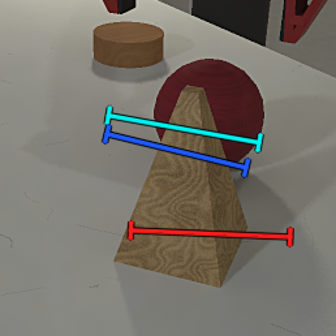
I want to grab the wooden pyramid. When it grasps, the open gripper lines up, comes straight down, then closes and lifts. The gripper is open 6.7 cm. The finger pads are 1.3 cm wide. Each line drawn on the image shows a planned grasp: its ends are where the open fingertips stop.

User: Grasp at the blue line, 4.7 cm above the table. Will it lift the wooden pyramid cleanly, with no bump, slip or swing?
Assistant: Yes.
